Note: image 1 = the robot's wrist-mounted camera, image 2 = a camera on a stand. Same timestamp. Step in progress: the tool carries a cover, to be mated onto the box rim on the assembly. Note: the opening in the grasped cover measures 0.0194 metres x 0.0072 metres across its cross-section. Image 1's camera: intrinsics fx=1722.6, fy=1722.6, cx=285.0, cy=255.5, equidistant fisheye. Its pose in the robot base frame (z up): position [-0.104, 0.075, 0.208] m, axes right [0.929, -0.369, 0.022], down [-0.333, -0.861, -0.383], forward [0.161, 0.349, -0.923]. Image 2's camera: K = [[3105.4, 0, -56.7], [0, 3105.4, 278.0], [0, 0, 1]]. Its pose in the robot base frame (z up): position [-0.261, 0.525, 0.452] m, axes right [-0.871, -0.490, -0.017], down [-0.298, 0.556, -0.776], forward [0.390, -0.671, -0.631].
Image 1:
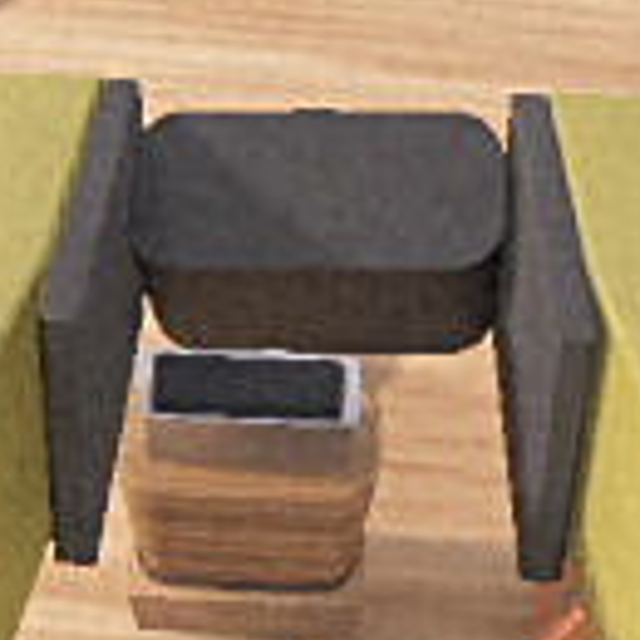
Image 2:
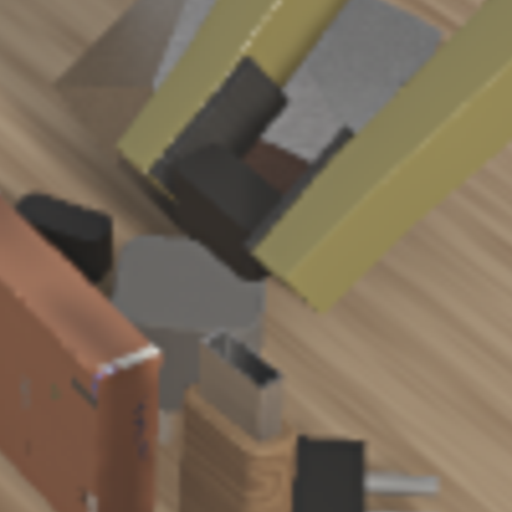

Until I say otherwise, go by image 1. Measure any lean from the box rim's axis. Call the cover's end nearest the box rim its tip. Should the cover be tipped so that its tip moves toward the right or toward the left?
Its tip should move toward the left.

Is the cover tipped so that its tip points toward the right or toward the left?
Its tip points toward the right.

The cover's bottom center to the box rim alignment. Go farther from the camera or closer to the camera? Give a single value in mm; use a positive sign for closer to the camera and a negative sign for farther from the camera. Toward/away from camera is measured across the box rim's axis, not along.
-0.2

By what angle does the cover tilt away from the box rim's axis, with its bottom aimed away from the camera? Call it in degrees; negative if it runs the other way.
-4.0

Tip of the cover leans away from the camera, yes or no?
No

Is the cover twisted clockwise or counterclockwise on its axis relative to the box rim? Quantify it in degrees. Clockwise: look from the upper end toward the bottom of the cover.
0.0°

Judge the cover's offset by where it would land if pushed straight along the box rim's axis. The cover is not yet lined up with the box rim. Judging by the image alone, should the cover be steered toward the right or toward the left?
Toward the left

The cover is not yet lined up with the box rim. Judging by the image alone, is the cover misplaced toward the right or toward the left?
Toward the right

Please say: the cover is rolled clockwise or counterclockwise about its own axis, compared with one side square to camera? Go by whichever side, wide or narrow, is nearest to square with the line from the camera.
clockwise
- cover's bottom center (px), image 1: [325, 280]
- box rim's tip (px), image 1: [248, 387]
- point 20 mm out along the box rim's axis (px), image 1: [249, 299]
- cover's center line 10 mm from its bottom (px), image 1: [317, 211]
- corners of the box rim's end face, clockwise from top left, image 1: [140, 347], [360, 357], [358, 427], [135, 416]
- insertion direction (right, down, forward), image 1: [-0.02, 0.38, 0.92]
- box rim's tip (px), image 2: [242, 358]
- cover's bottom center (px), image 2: [231, 238]
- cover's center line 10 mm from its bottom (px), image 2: [234, 199]
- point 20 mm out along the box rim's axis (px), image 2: [247, 275]
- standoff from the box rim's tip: 25.1 mm
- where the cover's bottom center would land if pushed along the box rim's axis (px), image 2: [225, 343]
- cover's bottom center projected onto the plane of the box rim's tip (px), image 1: [311, 393]

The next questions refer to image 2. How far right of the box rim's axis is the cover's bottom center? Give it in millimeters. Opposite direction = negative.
-3.3

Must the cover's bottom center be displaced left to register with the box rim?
no
